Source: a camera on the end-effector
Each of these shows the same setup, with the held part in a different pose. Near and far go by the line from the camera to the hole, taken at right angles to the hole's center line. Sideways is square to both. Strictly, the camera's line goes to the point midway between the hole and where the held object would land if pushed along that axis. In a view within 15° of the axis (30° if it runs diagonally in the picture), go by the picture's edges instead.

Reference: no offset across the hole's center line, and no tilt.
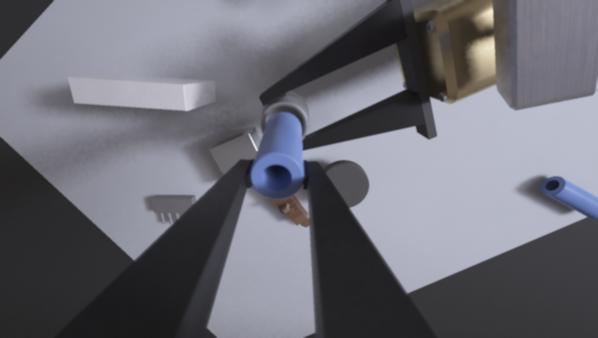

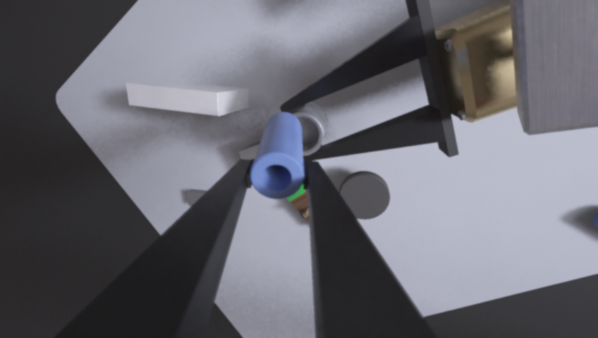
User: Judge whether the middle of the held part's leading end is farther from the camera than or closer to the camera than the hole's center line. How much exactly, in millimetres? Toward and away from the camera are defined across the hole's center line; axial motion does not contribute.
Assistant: closer, 2.9 mm
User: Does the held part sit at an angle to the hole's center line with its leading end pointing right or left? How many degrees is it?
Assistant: left, 9°

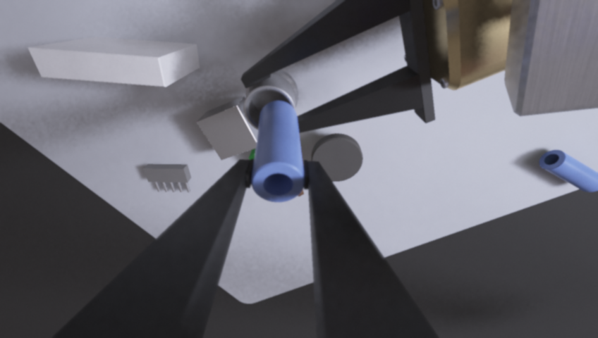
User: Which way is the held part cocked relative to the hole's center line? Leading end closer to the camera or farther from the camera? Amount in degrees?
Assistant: farther, 2°
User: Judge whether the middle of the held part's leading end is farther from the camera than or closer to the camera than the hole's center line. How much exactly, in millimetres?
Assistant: farther, 2.3 mm
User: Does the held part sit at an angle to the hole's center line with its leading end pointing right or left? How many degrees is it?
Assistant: left, 3°

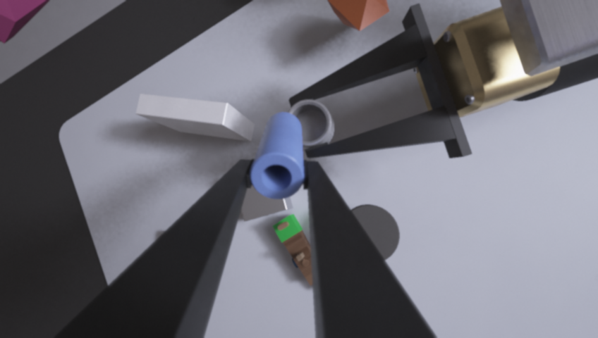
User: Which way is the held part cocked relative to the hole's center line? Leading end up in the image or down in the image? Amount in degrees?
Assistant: up, 27°
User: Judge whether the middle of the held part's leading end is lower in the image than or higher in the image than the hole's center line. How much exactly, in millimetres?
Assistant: lower, 5.6 mm
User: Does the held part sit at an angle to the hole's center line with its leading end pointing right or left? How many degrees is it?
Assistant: left, 8°

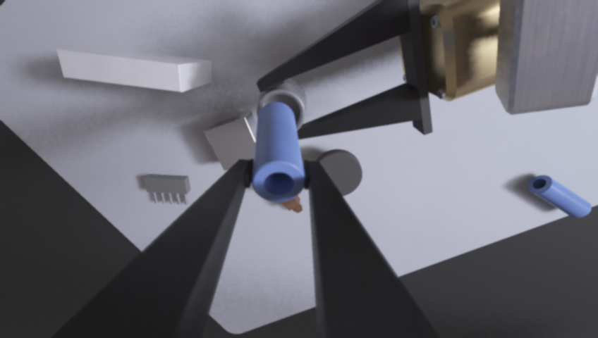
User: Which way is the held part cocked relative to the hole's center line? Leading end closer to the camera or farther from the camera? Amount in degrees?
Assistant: closer, 4°
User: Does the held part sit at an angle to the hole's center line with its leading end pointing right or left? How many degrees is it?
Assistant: left, 6°

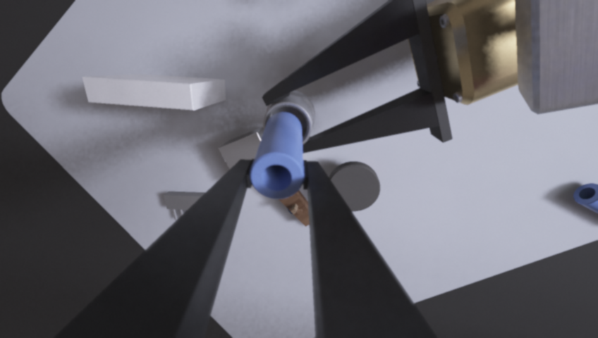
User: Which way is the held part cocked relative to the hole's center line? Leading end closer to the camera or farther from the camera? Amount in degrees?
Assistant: farther, 2°
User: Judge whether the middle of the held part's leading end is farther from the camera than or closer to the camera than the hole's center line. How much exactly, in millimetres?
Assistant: farther, 1.4 mm
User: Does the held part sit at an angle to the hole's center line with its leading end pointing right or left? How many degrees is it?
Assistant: left, 4°

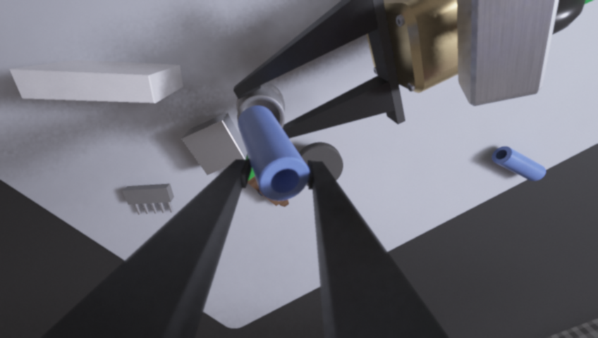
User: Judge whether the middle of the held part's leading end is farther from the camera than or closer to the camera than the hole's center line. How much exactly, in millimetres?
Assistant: closer, 2.2 mm
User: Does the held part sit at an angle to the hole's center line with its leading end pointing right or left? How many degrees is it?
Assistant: left, 12°

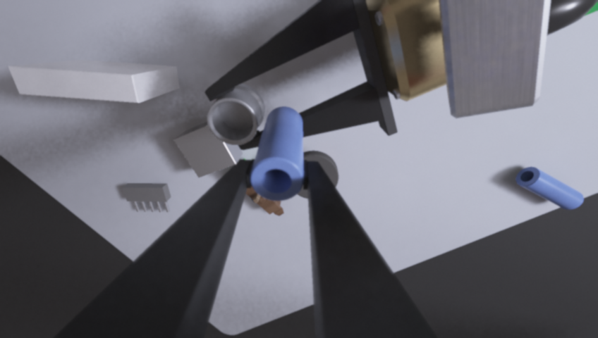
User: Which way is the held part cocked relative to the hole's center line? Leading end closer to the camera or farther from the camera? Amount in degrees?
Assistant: 0°
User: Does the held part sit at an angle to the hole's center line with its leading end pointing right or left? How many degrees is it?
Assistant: right, 1°
